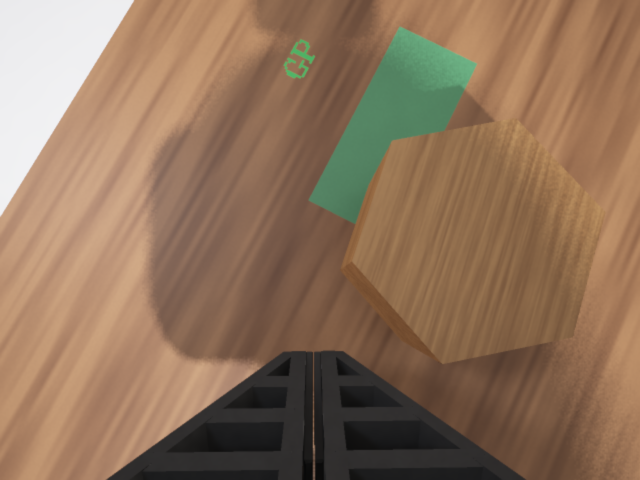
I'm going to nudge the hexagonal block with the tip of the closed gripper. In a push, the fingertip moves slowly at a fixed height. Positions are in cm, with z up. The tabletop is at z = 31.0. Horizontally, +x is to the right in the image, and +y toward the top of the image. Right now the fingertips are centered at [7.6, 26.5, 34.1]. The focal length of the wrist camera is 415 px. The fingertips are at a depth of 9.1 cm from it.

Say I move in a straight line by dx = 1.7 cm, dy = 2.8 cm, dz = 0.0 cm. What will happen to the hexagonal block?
It slides, and turns clockwise by about 15° (seen from above).

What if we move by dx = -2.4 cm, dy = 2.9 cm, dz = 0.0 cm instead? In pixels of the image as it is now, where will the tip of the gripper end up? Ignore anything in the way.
[210, 245]
